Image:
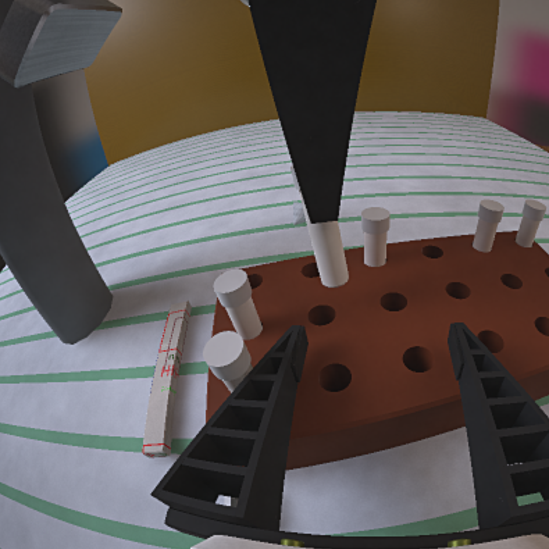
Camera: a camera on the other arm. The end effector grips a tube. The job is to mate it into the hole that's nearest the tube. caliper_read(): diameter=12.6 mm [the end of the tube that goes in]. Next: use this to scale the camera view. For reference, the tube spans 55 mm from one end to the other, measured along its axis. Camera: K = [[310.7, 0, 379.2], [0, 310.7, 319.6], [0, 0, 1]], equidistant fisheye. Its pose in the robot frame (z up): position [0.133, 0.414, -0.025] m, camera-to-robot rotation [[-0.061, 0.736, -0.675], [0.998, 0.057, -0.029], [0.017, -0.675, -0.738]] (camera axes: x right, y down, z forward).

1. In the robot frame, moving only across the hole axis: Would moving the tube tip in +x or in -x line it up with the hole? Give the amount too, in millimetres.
7 mm +x

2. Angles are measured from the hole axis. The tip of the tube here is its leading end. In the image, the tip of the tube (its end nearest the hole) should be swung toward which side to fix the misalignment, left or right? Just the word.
left

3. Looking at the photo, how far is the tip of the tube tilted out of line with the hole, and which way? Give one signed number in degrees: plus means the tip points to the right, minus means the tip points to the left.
6°

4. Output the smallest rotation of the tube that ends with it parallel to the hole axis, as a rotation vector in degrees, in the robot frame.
[-8, 6, 0]

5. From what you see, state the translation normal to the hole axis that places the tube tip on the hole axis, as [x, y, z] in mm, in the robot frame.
[6.6, -7.2, 0.0]

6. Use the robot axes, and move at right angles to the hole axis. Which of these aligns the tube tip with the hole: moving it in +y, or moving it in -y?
-y

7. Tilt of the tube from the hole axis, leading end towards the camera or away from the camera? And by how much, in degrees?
8 degrees towards

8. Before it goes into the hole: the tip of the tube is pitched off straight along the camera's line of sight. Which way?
Toward the lens

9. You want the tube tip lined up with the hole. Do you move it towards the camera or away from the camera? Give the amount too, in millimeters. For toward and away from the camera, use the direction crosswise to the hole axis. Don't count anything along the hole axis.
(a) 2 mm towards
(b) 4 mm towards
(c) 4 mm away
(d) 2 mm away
b

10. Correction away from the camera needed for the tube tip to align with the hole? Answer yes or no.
no

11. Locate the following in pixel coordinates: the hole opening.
[321, 314]

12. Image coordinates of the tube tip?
[335, 280]

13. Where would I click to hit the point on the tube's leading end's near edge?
[336, 287]

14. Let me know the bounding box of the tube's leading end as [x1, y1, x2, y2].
[323, 273, 347, 287]

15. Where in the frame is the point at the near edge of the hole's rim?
[322, 325]

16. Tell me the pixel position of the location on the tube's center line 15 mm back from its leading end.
[329, 252]

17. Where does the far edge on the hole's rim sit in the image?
[320, 305]

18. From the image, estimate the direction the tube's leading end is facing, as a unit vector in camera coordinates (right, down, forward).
[0.11, 0.75, 0.65]

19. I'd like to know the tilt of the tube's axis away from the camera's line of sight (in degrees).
58

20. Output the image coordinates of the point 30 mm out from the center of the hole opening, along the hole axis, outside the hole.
[313, 265]

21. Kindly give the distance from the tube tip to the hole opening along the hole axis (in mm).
16

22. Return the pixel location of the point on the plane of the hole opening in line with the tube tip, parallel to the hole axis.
[338, 306]
